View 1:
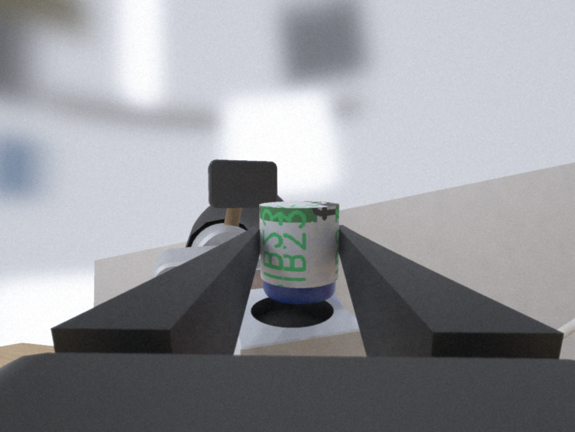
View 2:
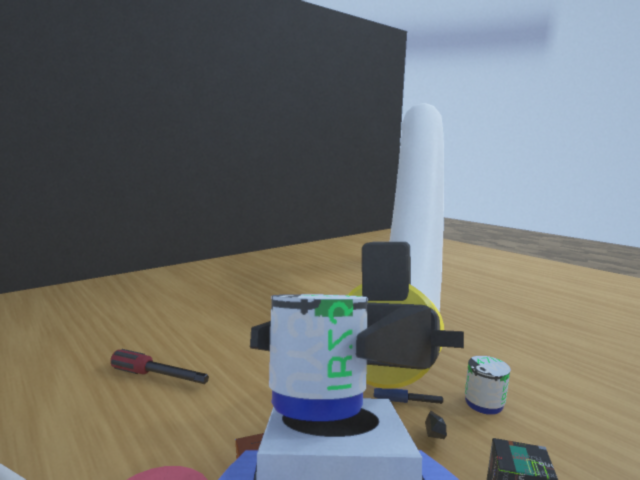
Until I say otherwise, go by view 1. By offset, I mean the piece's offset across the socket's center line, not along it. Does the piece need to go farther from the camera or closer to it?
Closer to the camera, by 6.1 mm.

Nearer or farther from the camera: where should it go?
nearer

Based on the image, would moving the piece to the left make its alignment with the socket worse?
No

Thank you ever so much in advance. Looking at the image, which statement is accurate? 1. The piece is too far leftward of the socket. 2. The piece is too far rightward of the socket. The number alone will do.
2

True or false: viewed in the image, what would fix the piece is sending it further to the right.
False
